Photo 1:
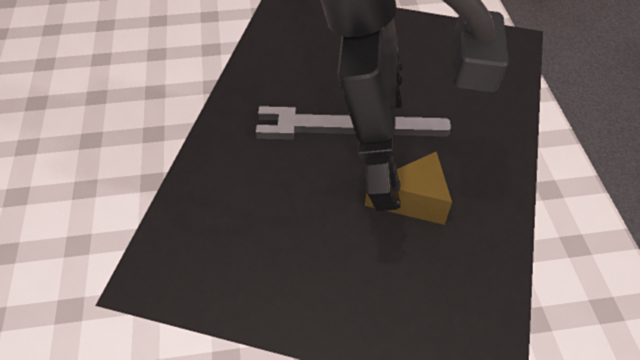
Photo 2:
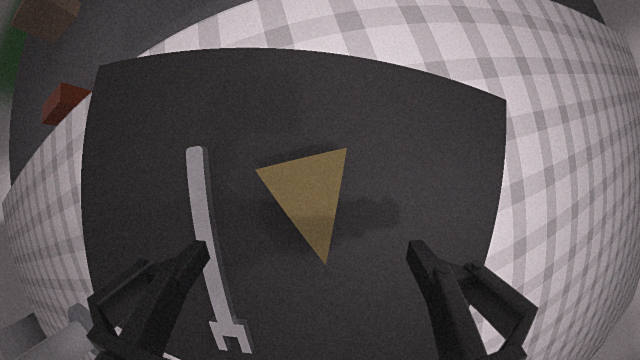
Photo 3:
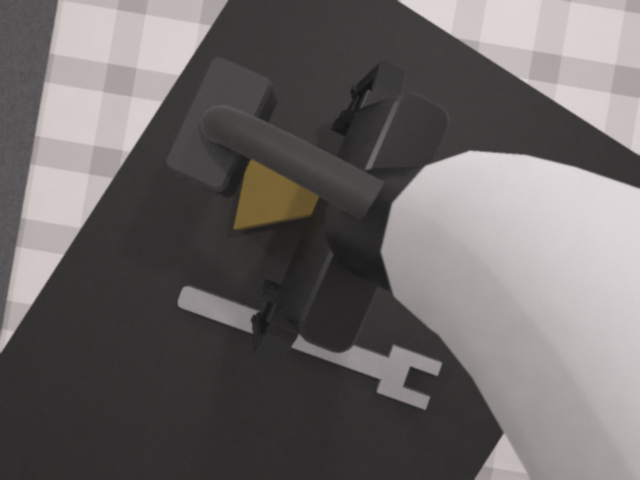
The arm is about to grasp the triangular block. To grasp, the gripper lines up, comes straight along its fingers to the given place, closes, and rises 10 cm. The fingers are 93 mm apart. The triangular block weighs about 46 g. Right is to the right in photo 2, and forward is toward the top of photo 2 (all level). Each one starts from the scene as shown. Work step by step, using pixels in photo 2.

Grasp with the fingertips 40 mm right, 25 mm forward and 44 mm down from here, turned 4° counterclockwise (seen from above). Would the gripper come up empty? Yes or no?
Open fingertips: (300, 196) and (442, 182)
Their height above the table: 16 mm
Way in: a finger hits the triangular block at (289, 216).
Answer: Yes

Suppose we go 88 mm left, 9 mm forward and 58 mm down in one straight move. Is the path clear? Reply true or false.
Path of the gripper's tip: (303, 254) to (194, 207)
Height above the table: 61 mm to 3 mm
After 51 mm, a finger hits the triangular block at (327, 235).
Answer: false

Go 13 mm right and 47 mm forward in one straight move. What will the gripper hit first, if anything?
Path of the gripper's tip: (303, 254) to (334, 144)
Height above the table: 61 mm to 61 mm
Nothing is in the way.
Answer: Nothing

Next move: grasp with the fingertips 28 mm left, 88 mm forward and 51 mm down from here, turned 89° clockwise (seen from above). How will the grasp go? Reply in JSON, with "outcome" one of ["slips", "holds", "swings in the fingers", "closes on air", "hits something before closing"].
Open fingertips: (270, 35) and (270, 162)
Their height above the table: 10 mm
Way in: a finger hits the triangular block at (255, 169).
Answer: {"outcome": "hits something before closing"}

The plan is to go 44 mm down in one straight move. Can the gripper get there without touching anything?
Path of the gripper's tip: (303, 254) to (310, 229)
Height above the table: 61 mm to 17 mm
Nothing is in the way.
Answer: Yes

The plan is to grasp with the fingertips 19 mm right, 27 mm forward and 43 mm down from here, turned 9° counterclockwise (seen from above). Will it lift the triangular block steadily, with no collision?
Open fingertips: (265, 198) and (413, 173)
Their height above the table: 18 mm
Way in: clear.
The fingers overlap it by 16 mm from their tips.
Width at the pads: 39 mm
Once gripped, the pads press on it about 25° from head-on.
Weight: about 46 g
Center of mass: (310, 192)
The pads can hold that.
Answer: Yes

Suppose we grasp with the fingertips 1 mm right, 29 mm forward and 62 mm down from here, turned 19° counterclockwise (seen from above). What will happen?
Open fingertips: (252, 202) and (376, 156)
Their height above the table: -2 mm
Way in: a finger hits the table at (253, 211).
Answer: A finger hits the table on the way in.

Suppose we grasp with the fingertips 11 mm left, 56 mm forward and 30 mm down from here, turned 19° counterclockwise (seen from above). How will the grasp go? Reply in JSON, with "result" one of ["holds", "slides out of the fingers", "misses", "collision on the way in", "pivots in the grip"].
Open fingertips: (216, 165) and (367, 106)
Their height above the table: 31 mm
Way in: clear.
Between the pads: nothing. They close 5 mm to the side of it.
Answer: {"result": "misses"}
